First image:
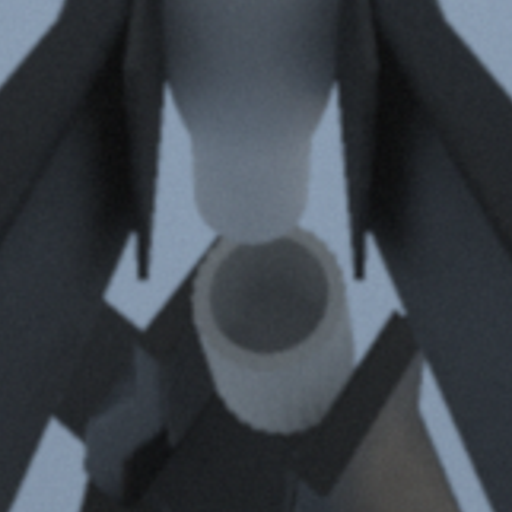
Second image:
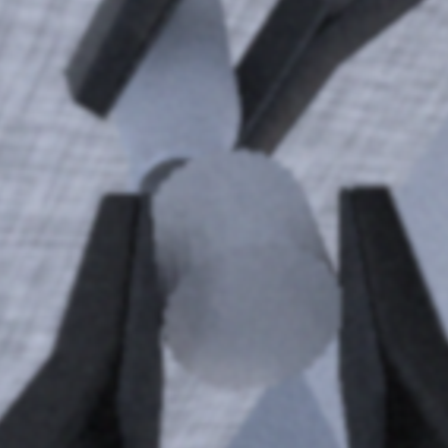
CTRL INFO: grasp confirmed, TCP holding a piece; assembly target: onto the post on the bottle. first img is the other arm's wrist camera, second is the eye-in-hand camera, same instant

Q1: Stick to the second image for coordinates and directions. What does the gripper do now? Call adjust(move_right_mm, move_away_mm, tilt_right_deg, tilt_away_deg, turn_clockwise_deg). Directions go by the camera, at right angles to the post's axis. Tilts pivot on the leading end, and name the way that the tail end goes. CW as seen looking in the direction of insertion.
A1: adjust(-5.3, 3.4, -5, -5, 0)
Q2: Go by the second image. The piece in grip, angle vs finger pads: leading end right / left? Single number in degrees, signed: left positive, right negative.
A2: 8
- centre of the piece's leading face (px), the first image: (268, 292)
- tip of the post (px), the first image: (251, 191)
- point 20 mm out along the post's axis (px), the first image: (251, 275)
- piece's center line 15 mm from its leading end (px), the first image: (281, 347)
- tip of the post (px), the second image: (181, 197)
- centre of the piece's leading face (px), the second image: (228, 220)
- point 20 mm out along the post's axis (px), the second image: (184, 285)
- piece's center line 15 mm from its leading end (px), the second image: (250, 301)
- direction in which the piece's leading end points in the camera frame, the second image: [-0.17, -0.46, 0.87]
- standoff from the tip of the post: 12.6 mm
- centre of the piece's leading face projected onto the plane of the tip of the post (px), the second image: (222, 169)
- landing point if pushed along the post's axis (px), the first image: (269, 239)
